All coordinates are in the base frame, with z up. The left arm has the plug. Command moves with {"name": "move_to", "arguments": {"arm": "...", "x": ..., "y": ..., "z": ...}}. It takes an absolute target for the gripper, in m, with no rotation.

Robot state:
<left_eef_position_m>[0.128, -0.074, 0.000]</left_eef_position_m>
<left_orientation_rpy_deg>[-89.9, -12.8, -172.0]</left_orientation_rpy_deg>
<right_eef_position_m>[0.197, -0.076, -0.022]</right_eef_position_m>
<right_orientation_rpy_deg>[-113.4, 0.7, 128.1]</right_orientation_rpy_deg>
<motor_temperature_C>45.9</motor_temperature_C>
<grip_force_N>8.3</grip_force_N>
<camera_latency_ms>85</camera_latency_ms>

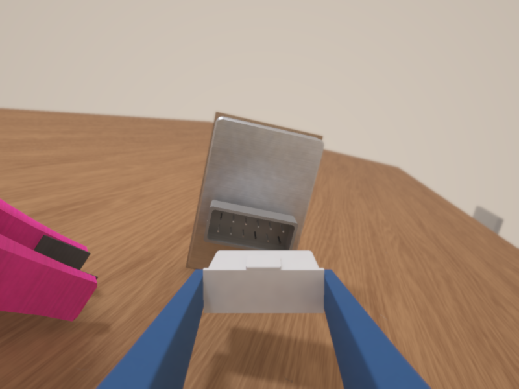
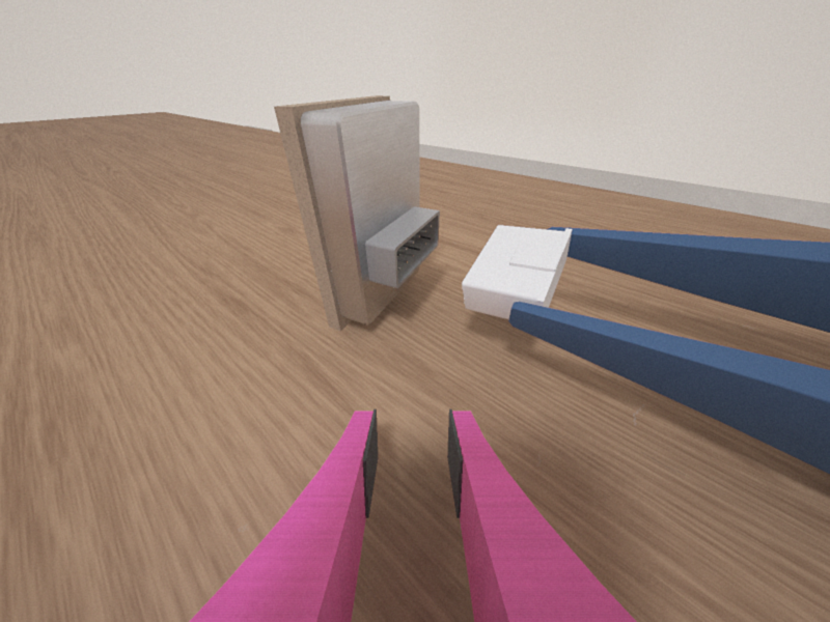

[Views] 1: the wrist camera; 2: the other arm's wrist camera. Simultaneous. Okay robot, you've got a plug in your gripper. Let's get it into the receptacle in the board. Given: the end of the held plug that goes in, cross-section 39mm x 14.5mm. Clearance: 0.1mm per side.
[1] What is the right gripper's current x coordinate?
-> 0.197 m
